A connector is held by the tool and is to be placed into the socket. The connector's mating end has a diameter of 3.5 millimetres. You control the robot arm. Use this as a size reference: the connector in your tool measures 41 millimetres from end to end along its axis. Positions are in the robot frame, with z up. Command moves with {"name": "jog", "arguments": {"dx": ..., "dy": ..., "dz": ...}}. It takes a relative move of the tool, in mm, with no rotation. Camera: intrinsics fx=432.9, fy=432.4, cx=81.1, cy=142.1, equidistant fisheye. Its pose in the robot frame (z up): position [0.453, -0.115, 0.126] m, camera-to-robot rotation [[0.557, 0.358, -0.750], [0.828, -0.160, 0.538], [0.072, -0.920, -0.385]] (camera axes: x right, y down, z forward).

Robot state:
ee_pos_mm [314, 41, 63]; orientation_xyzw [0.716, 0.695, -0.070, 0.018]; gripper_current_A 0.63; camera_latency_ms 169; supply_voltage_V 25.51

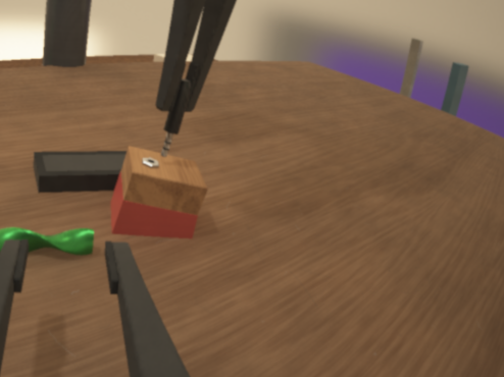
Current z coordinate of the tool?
63 mm
